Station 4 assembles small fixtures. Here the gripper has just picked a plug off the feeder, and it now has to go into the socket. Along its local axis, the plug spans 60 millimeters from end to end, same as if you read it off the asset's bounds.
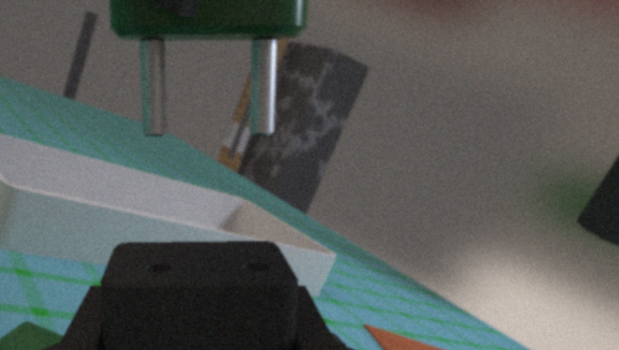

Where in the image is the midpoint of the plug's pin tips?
x=208, y=135
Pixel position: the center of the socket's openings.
x=207, y=267
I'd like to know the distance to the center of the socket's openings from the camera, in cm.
11.3 cm
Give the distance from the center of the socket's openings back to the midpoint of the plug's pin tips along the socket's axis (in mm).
24.7 mm
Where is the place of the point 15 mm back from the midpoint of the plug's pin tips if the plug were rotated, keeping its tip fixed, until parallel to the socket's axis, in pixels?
x=208, y=43
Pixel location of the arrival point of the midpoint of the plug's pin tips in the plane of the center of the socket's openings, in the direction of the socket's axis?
x=208, y=267
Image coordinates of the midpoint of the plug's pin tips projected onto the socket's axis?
x=207, y=135
